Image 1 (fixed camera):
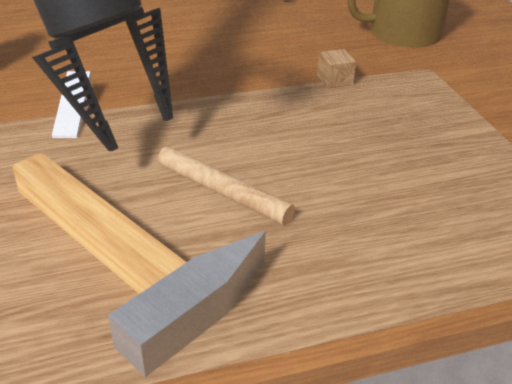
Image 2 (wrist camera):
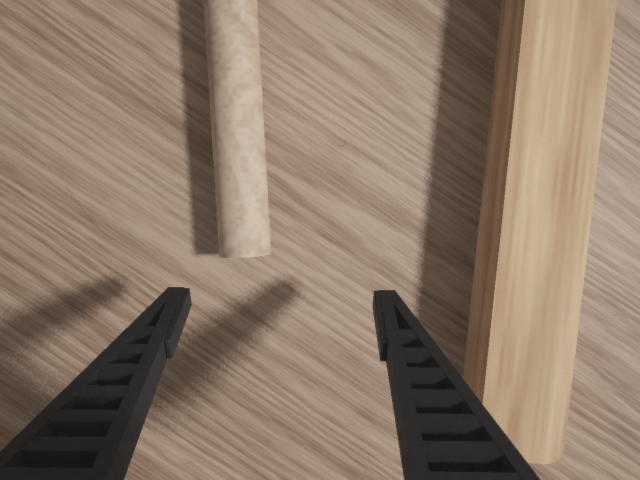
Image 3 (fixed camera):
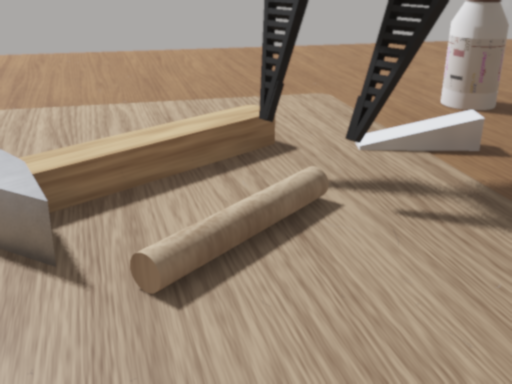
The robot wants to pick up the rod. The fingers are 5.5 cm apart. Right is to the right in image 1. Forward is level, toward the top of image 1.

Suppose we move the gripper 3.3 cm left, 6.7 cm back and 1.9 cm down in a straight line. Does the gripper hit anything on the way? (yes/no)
yes
